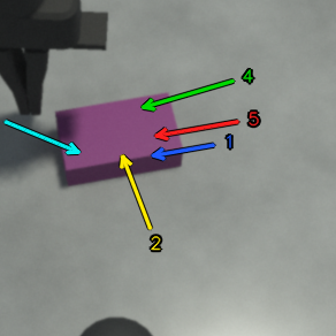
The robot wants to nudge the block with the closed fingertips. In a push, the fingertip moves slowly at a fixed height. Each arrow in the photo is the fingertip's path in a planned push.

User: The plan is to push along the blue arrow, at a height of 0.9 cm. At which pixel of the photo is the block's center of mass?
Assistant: (118, 139)

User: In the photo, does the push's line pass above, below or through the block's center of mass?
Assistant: Below it

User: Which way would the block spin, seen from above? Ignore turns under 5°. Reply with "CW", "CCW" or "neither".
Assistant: CW
